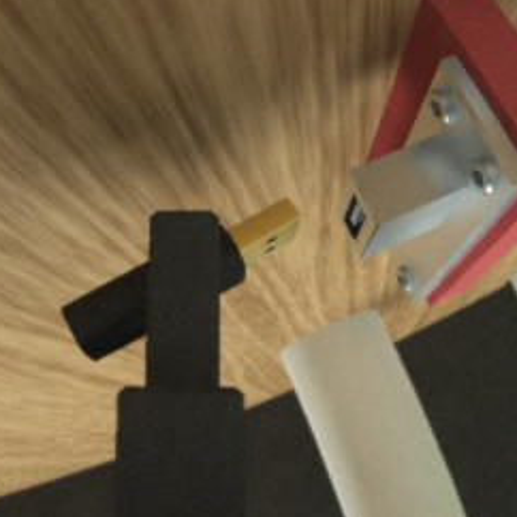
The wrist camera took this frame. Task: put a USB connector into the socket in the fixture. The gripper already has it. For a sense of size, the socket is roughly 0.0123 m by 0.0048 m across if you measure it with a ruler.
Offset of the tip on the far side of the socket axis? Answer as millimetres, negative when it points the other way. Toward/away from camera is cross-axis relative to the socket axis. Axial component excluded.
1
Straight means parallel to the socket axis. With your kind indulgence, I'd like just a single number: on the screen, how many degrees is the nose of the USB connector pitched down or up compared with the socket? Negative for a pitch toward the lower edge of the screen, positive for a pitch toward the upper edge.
+8°
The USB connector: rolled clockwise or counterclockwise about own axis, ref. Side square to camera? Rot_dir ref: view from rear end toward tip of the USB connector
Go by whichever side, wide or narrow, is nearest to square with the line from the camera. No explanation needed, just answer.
counterclockwise
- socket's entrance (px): (354, 218)
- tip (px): (291, 218)
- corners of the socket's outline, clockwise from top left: (353, 192), (366, 216), (354, 241), (343, 219)
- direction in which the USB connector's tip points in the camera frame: [0.87, -0.46, 0.19]
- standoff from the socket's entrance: 10 mm
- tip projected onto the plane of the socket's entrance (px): (344, 197)
